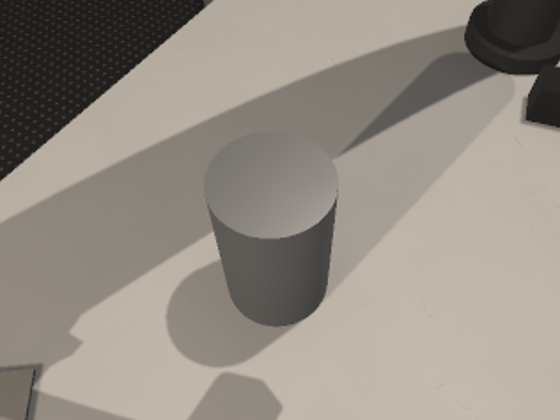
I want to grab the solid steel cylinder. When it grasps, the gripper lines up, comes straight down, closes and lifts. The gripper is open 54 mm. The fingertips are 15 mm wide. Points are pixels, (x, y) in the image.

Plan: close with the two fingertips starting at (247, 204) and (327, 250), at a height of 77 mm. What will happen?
A finger hits the solid steel cylinder on the way in.
